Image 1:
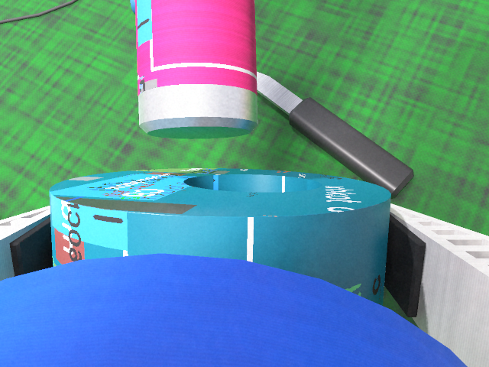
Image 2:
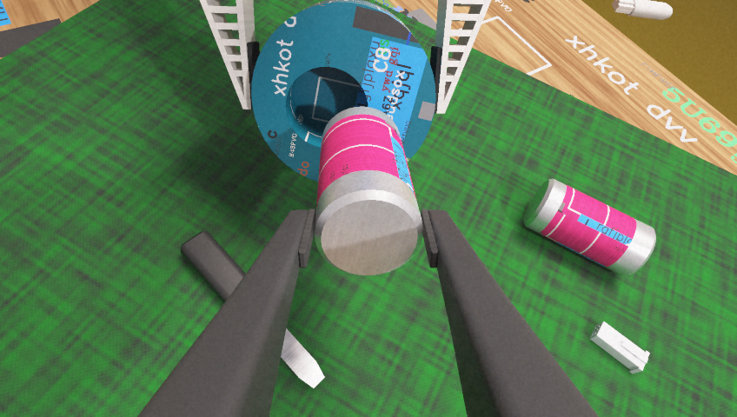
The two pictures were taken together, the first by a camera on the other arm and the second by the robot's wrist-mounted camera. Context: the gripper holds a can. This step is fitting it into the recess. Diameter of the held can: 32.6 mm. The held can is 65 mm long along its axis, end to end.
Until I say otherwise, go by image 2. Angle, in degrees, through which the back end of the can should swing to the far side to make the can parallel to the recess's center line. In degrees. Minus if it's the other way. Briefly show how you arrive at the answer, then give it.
If it were straight, the can would be seen about 19° from end-on
It's seen about 26° from end-on
Its back end leans 26 - 19 = 7° to the far side, so its leading end points to the near side
=> -7
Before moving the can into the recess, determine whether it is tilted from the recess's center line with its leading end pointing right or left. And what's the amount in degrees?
Left, 4 degrees
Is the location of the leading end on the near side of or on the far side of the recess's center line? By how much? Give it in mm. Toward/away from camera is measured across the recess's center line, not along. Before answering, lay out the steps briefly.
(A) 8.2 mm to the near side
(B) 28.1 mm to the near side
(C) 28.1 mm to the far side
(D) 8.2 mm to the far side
Image 2: leading end at (360, 142), recess at (327, 109)
Image 1: leading end at (199, 133), recess at (252, 181)
Let g be the gap along the axis, d the offset away from image 2's camera, and s the offset to the right in image 2
s ≈ 15.9 mm
In image 2 it looks 8.9 mm out along the axis: 0.28 g + 0.95 d - 0.14 s = 8.9
In image 1 it looks 13.1 mm out along the axis: 0.99 g + 0.13 d + 0.01 s = 13.1
Solving: g = 12.0 mm, d = 8.2 mm
=> D
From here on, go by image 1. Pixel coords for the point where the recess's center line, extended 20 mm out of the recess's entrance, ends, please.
(254, 102)
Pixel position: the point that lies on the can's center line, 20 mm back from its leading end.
(197, 61)
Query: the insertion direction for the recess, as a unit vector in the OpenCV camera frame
[-0.02, 0.99, 0.14]
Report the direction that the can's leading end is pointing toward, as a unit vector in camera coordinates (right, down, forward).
[0.03, 1.00, 0.02]
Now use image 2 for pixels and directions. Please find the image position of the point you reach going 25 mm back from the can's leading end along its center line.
(363, 172)
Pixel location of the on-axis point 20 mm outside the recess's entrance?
(323, 123)
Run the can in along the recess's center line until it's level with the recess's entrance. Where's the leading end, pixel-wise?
(361, 132)
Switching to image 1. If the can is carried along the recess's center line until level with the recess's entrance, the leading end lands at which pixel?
(199, 176)
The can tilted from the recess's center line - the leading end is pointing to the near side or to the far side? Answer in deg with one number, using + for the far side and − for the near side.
-7
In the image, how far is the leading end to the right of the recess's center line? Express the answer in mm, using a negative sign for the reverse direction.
-14.3
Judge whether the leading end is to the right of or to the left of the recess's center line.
Left
